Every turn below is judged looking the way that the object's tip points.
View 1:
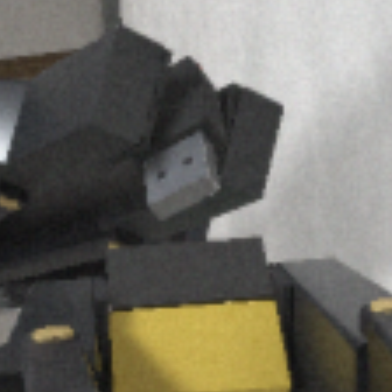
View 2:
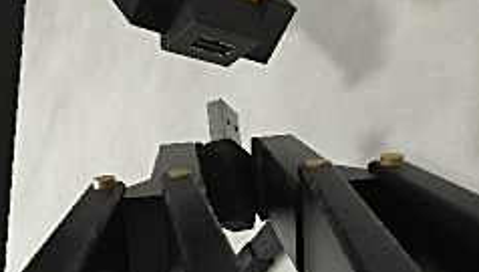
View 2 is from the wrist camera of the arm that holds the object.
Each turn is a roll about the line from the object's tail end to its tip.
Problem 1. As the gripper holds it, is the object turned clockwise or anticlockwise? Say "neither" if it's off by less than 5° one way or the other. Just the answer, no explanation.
Anticlockwise
